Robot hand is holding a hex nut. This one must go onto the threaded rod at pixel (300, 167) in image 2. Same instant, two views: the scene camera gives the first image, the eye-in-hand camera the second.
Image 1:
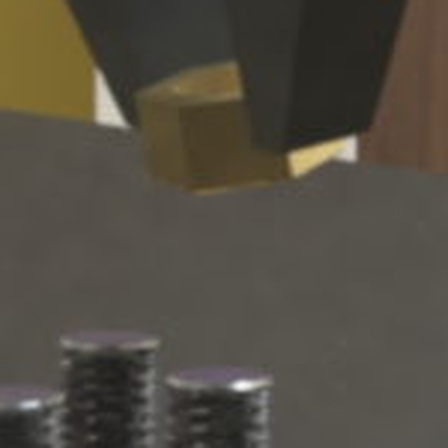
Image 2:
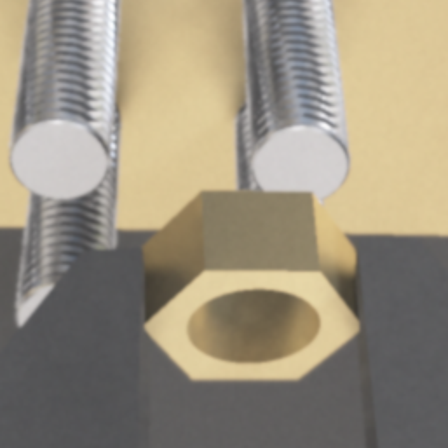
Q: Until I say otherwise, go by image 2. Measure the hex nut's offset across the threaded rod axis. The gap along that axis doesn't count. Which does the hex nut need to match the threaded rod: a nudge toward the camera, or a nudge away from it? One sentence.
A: It needs a nudge away from the camera.
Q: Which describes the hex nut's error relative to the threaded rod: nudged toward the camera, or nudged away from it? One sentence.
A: It's nudged toward the camera.
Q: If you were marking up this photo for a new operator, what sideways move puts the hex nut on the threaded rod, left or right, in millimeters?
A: Right, 4.1 mm
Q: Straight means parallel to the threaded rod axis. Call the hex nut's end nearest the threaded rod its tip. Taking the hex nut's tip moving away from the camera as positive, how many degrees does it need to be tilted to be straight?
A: 13°
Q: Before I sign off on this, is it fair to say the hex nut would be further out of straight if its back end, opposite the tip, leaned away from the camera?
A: Yes
